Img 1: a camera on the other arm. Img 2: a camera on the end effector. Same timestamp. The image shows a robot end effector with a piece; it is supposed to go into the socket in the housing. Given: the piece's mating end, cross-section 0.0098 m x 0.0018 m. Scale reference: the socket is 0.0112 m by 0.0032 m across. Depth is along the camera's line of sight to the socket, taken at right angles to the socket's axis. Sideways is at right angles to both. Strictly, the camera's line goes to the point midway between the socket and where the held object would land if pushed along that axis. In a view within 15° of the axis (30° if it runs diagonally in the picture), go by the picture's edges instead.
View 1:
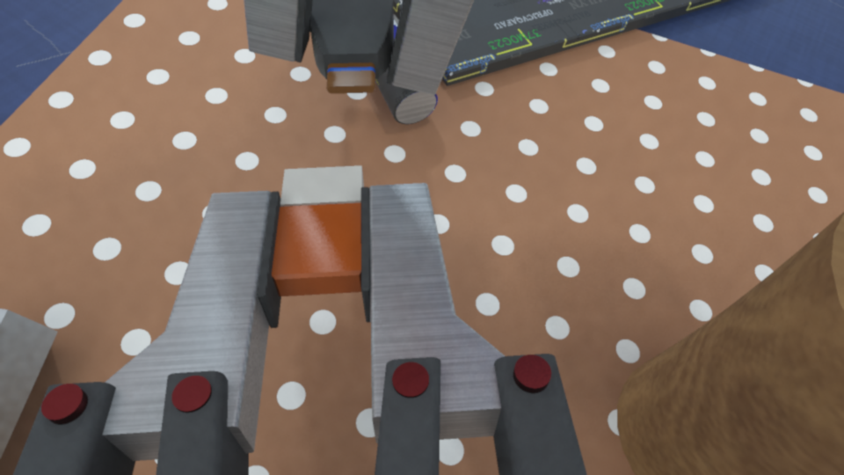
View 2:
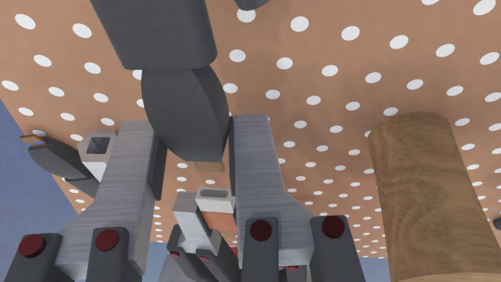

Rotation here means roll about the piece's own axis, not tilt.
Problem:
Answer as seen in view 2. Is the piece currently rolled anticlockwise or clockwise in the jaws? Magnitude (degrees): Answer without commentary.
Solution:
clockwise, 12°
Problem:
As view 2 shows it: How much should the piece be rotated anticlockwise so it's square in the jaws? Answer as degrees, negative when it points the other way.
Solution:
12
